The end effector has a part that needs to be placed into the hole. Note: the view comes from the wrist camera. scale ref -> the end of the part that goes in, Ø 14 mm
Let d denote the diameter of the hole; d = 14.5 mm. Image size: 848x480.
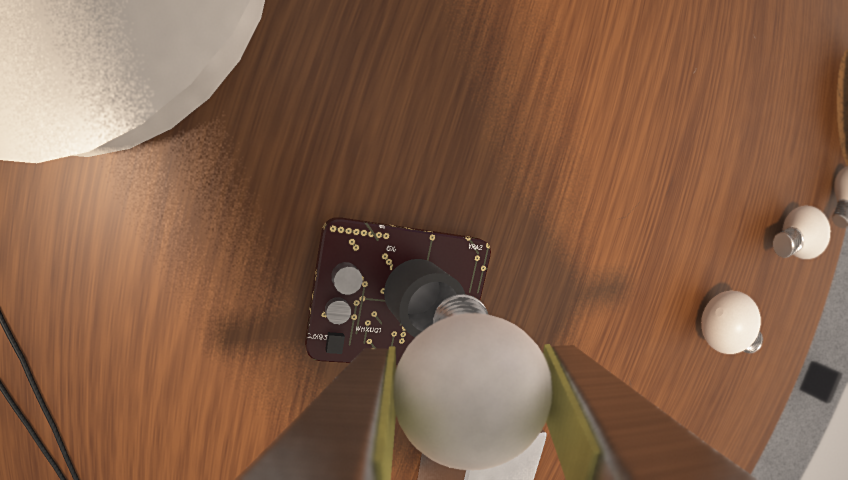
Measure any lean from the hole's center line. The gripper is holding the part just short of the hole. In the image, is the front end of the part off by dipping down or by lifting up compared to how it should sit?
up

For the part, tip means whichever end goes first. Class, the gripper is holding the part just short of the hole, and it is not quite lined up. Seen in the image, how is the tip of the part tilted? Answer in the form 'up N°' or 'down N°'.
up 4°

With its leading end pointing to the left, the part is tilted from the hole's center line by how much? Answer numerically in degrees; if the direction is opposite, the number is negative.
-20

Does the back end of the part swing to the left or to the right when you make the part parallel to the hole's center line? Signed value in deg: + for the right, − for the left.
20

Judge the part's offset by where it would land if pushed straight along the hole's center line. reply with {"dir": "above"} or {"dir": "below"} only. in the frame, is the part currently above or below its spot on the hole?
{"dir": "above"}

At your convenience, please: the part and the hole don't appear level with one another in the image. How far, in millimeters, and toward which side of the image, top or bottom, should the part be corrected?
Toward the bottom, 0.6 mm
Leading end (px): (460, 318)
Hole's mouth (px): (433, 307)
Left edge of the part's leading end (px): (433, 317)
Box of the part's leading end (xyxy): [434, 293, 487, 341]
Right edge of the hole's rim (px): (458, 304)
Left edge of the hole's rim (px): (407, 311)
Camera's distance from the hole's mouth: 12.6 cm
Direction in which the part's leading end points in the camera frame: [0.00, -0.29, 0.96]
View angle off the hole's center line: 30 degrees
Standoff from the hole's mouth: 10.8 mm
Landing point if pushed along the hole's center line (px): (444, 304)
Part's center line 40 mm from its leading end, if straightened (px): (551, 396)
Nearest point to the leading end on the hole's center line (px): (449, 322)
